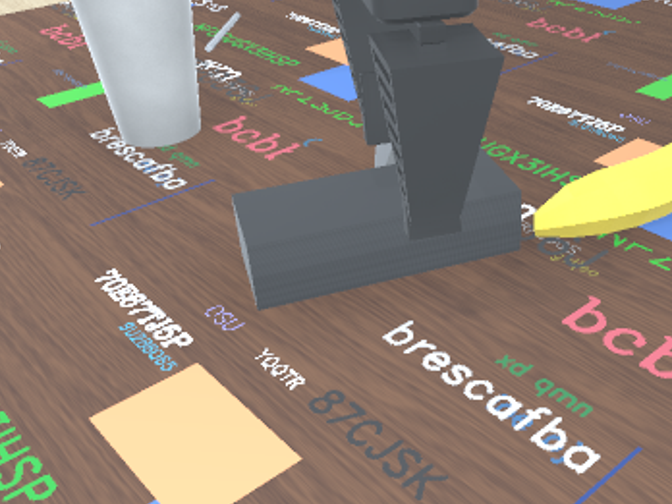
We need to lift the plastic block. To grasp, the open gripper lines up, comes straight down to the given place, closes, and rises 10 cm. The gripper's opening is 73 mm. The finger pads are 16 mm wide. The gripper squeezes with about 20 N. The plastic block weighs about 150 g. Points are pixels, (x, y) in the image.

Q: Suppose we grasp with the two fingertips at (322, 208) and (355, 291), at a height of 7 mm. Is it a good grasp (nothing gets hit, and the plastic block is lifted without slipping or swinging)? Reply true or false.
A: true
